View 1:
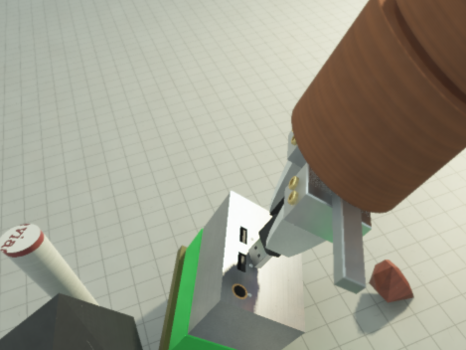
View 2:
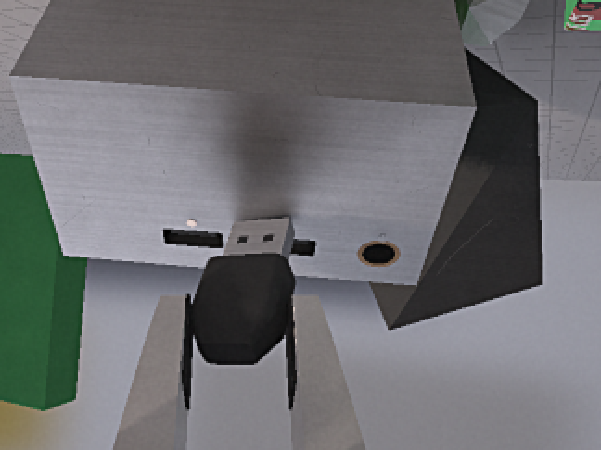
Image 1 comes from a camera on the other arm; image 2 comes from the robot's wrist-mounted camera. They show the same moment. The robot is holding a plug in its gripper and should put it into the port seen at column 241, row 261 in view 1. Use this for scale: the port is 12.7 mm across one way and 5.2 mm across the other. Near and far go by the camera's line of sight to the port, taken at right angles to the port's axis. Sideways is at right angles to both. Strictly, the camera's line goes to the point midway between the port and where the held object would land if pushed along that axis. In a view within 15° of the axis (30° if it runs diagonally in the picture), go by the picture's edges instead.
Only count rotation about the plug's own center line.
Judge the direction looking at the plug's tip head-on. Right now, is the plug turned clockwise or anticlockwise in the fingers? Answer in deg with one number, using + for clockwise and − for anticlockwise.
18
